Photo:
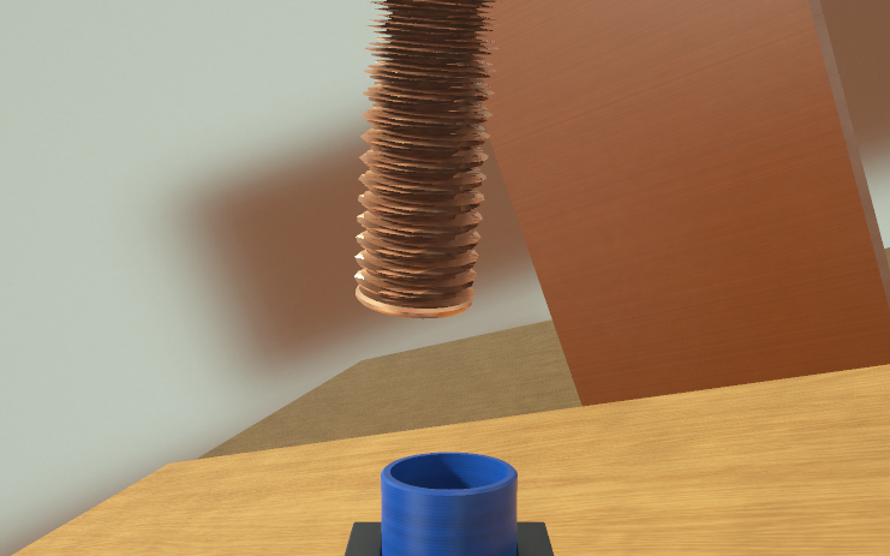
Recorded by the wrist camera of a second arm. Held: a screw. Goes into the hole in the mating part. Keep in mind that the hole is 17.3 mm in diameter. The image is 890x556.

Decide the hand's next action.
Swing the screw's back end 4 degrees left and 12 degrees to the far side, pivoting on its tip. Shift the screw 5 mm right and 8 mm to the far side. Then push it straight in.
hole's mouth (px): (449, 470)
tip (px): (414, 299)
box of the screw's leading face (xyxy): [358, 283, 468, 318]
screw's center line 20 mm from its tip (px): (424, 145)
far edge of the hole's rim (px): (448, 453)
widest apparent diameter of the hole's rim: 118 px
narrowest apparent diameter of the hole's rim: 36 px
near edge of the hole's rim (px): (450, 489)
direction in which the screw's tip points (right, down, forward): [-0.08, 0.92, 0.37]
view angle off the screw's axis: 72 degrees
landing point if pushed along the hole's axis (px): (415, 489)
